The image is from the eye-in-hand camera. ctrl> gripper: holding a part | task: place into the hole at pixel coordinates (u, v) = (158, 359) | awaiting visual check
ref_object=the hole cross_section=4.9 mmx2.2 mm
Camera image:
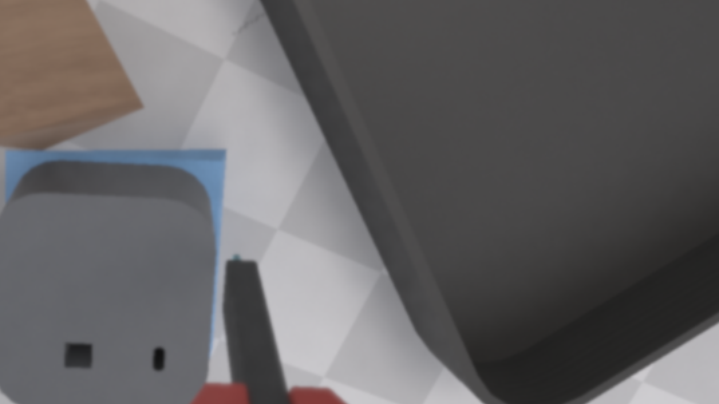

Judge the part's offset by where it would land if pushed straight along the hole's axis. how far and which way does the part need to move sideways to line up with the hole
14.2 mm left
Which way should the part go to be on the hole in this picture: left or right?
left
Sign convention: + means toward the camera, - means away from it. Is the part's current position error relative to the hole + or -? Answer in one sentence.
The error is +.
